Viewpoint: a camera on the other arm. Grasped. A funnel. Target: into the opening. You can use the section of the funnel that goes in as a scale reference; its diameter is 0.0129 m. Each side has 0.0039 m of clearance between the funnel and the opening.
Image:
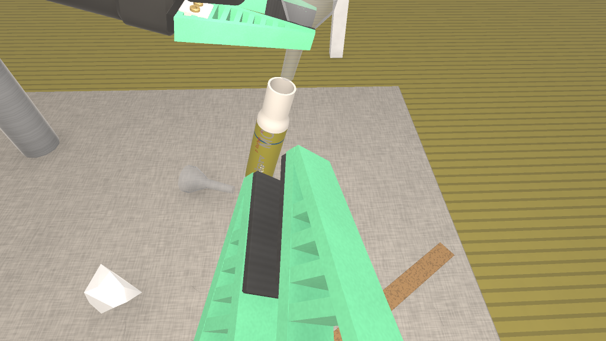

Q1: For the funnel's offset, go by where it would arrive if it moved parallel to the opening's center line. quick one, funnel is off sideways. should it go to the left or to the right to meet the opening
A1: to the left
